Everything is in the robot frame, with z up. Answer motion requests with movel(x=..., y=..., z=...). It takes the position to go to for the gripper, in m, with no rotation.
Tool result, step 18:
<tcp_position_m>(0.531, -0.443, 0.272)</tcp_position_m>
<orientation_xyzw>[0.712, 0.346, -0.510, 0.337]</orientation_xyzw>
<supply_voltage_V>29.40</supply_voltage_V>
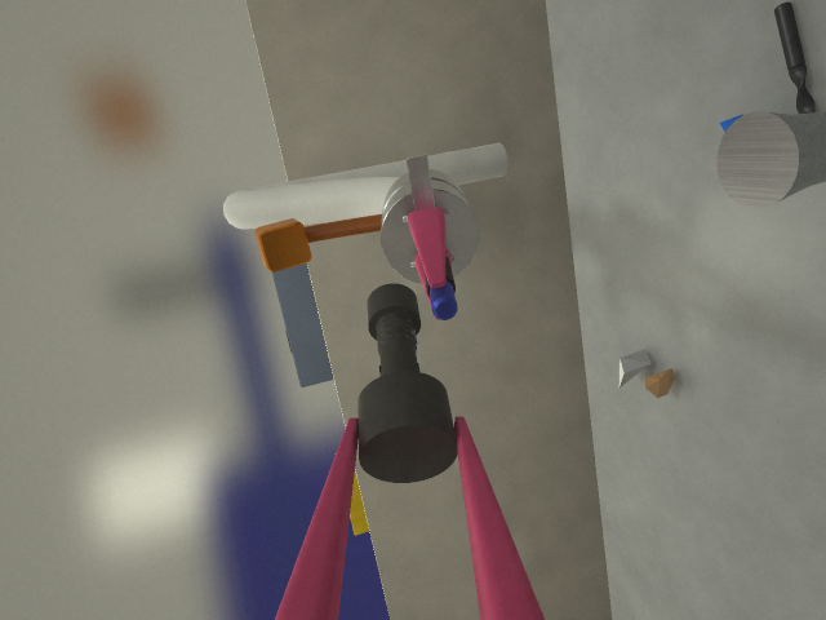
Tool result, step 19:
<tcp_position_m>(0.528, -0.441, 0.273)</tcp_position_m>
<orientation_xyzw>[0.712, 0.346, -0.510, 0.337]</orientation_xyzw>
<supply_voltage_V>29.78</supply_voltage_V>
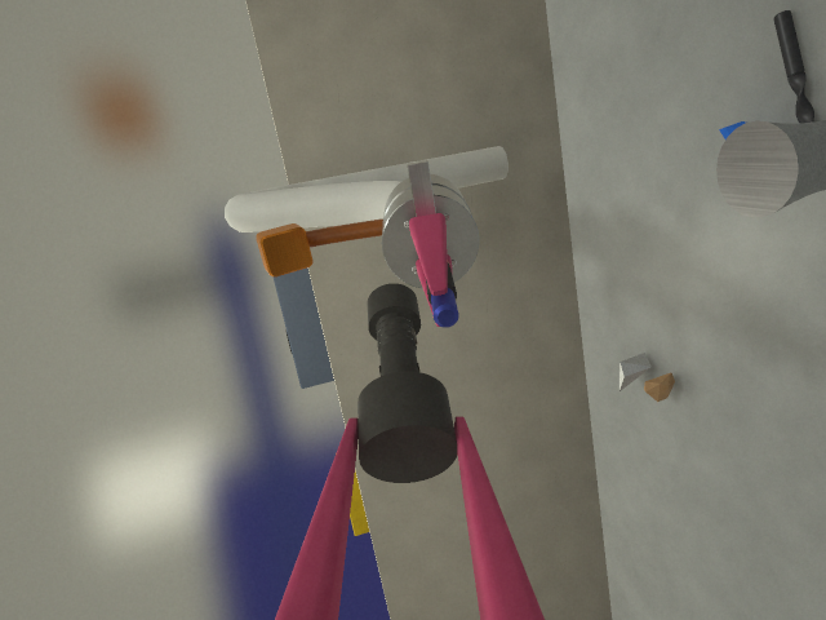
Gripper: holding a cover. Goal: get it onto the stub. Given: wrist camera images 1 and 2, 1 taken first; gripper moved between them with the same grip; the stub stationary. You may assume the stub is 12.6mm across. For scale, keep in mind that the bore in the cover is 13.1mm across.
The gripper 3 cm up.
movel(x=0.528, y=-0.441, z=0.303)
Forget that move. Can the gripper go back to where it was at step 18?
movel(x=0.531, y=-0.443, z=0.272)
